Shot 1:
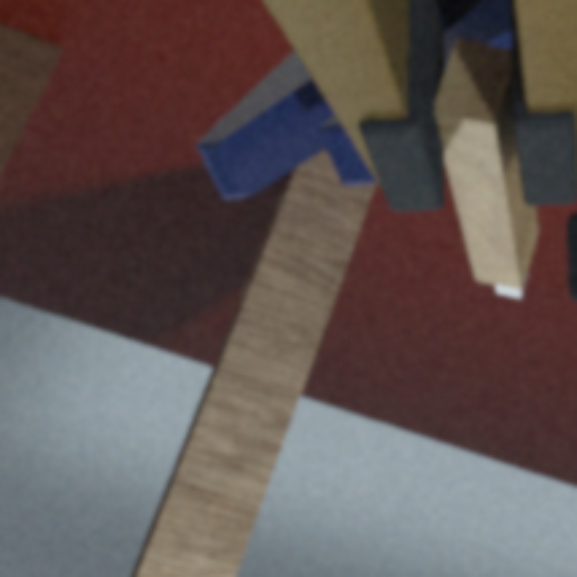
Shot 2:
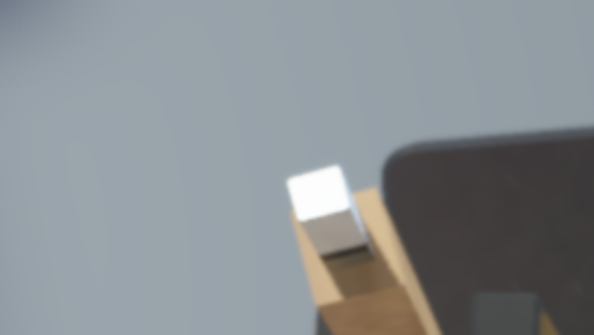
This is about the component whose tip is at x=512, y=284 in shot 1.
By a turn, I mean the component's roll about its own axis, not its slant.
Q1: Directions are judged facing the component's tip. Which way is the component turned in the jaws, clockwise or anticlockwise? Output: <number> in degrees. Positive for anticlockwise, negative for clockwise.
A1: +16.4
